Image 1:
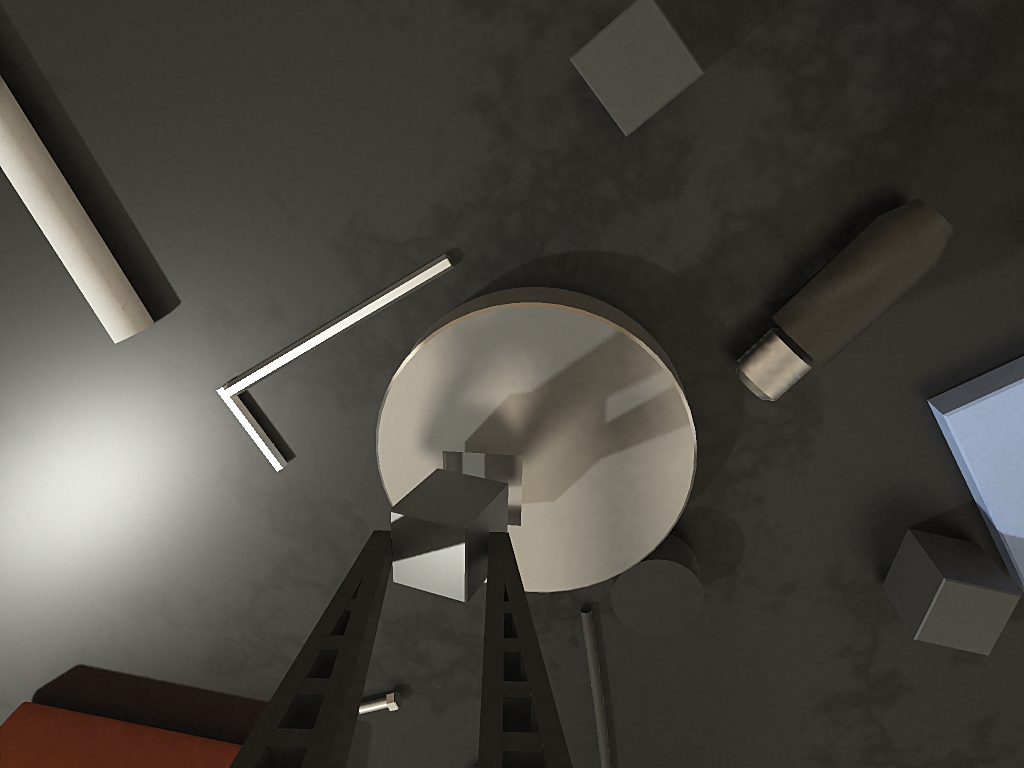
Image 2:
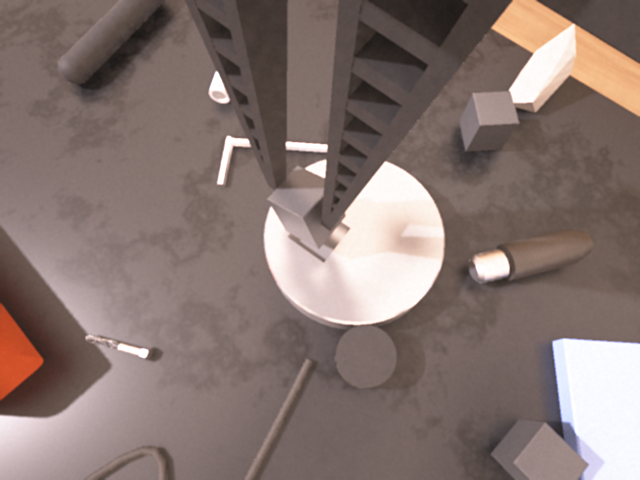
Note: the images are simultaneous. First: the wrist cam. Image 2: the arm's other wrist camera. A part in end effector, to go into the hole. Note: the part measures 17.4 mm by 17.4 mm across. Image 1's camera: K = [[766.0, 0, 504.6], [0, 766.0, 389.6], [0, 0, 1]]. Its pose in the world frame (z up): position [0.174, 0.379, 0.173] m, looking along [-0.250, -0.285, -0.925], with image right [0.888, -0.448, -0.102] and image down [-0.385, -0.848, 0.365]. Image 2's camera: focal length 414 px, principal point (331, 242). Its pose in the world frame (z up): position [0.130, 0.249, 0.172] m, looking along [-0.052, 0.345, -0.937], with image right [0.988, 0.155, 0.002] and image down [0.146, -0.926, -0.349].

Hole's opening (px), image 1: (482, 489)
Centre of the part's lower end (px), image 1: (472, 509)
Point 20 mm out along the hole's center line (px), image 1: (470, 534)
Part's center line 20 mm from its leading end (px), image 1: (430, 553)
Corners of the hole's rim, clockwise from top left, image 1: (442, 450), (522, 455), (520, 525), (443, 520)
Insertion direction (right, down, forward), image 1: [0.10, -0.36, 0.93]
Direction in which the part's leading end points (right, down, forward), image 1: [0.39, -0.32, 0.86]
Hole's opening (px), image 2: (319, 232)
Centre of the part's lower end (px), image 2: (315, 223)
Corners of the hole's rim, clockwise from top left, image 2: (315, 203), (351, 228), (323, 262), (287, 236)
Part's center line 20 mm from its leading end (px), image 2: (301, 192)
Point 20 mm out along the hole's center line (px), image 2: (317, 212)
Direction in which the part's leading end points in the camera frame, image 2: [0.23, 0.51, 0.83]
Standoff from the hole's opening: 8.6 mm
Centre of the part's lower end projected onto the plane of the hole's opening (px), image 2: (316, 232)
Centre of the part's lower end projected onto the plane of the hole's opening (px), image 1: (478, 490)

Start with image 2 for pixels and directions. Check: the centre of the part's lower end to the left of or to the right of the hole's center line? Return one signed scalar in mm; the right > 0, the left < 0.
-1.1

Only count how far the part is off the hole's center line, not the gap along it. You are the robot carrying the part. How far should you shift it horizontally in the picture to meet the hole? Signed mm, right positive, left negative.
+1.1 mm

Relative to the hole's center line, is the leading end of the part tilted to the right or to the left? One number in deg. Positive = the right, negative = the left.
12

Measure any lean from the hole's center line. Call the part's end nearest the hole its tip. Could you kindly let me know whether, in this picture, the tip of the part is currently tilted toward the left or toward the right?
The tip is tilted toward the right.

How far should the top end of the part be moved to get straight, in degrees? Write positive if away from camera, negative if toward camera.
-12°

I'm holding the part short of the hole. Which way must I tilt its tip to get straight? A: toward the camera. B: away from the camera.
B
